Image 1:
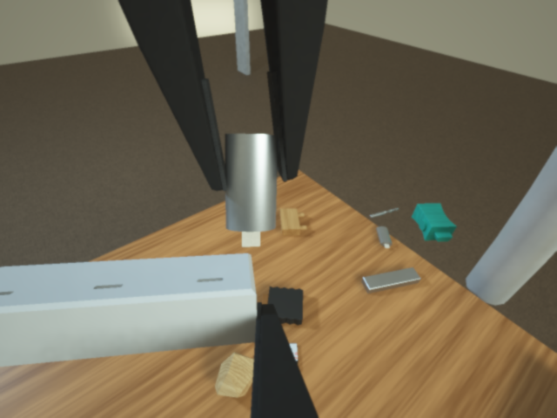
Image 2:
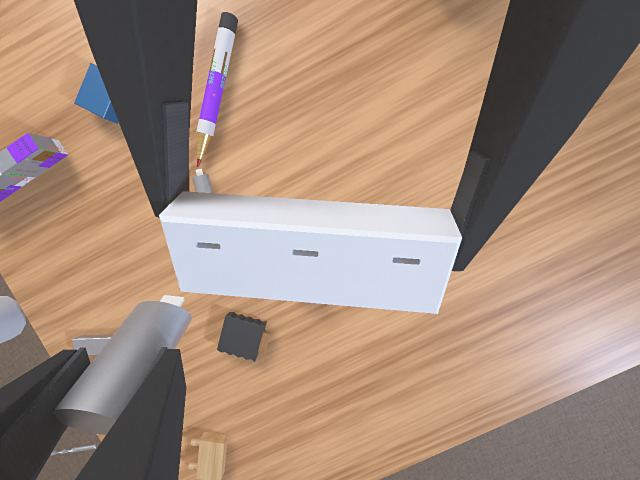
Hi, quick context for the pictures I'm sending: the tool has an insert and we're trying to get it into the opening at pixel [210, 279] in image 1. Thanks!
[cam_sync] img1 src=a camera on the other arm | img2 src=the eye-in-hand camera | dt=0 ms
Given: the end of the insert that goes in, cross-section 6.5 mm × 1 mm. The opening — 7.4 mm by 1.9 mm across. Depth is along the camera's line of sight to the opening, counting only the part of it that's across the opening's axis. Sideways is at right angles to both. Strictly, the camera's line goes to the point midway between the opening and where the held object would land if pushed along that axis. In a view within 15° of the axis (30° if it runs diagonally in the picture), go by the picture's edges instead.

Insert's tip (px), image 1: [250, 246]
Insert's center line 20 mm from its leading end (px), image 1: [251, 190]
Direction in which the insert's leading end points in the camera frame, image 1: [-0.03, 0.98, 0.22]
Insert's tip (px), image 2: [174, 297]
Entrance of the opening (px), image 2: [207, 245]
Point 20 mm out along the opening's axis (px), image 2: [176, 295]
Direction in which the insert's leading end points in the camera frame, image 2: [0.13, -0.57, 0.81]
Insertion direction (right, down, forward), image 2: [0.10, -0.57, 0.82]
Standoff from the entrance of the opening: 2.7 mm
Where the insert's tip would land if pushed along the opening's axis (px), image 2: [178, 291]
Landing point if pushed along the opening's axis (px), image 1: [251, 253]

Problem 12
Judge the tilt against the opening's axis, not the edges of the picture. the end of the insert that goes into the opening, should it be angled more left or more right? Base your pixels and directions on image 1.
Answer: right

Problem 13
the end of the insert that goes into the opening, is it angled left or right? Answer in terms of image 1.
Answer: left

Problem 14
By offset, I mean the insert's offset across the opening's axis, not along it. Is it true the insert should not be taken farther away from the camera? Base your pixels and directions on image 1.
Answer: Yes

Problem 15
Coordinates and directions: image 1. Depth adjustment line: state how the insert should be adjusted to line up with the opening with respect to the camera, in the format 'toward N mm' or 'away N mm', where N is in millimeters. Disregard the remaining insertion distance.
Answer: toward 18.6 mm

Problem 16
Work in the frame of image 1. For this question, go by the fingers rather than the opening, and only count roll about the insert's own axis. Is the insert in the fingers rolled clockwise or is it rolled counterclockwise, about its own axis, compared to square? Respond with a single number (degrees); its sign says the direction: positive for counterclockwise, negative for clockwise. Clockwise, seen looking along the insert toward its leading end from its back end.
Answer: 1

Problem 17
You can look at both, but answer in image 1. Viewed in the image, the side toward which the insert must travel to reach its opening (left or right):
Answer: Left

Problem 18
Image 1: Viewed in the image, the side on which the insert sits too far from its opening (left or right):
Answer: Right

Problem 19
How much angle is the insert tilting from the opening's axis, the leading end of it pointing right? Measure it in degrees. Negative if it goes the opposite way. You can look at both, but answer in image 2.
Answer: 1
